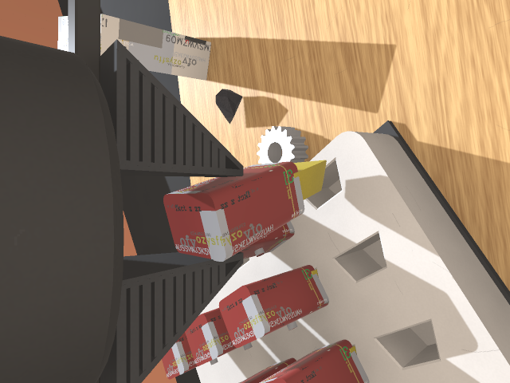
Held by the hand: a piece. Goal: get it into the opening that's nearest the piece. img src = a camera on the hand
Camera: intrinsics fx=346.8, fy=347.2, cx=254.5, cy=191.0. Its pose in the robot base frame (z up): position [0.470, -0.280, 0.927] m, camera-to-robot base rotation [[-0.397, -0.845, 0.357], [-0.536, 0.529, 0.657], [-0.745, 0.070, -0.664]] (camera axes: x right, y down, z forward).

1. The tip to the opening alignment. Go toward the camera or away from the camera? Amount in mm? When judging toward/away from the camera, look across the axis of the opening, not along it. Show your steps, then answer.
Tip at (308, 173), opening at (321, 187)
Gap along the axis ≈ 10.1 mm
Pushed straight in, it lands at (322, 172)
Its miss has a component of 1.7 px toward the camera
Scale that way ≈ 1.71 px/mm
Offset = 1.7 / 1.71 = 1.0 mm
=> Away, 1.0 mm

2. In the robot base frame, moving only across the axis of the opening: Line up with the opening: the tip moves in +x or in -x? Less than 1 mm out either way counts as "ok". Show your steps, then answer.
Move down in the image ≈ 7.0 mm, along [-0.87, 0.50, 0.00]
Move away from the camera ≈ 1.0 mm, along [0.50, 0.87, 0.00]
x: 7.0 × -0.87 + 1.0 × 0.5 = -5.6 mm
=> -x

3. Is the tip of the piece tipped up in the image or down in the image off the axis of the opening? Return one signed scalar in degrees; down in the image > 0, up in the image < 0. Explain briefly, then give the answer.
Tip at (308, 173)
50 mm back along its center line: (232, 208)
If it were straight, that would be at (219, 178)
The difference has a component of 30.5 px down in the image
At about 2.82 px/mm, that's 30.5 / 2.82 = 10.8 mm
Its tail end leans asin(10.8 / 50) = 12° that way, so its tip points up in the image
=> -12

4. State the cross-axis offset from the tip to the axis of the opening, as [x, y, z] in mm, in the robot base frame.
[-5.5, 4.3, 0.0]

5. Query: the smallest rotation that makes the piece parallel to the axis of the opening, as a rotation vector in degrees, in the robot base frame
[2, 13, 0]

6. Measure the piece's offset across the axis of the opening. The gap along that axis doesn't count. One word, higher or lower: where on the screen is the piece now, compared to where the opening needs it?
higher

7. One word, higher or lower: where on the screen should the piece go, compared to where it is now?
lower

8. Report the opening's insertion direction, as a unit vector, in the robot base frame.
[0.00, 0.00, -1.00]

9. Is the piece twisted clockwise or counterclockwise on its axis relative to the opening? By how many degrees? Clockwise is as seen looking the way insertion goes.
Clockwise, 32 degrees

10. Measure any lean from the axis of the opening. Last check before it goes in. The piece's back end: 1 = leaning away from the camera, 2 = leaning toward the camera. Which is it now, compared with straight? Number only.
2

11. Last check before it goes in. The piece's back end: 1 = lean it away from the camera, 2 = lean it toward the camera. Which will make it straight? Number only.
1

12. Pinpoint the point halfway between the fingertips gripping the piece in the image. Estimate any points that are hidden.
(233, 213)

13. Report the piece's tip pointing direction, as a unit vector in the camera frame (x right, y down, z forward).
[0.65, -0.28, 0.71]

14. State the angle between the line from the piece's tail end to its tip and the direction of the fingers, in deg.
18 degrees

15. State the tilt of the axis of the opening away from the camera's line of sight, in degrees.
37 degrees
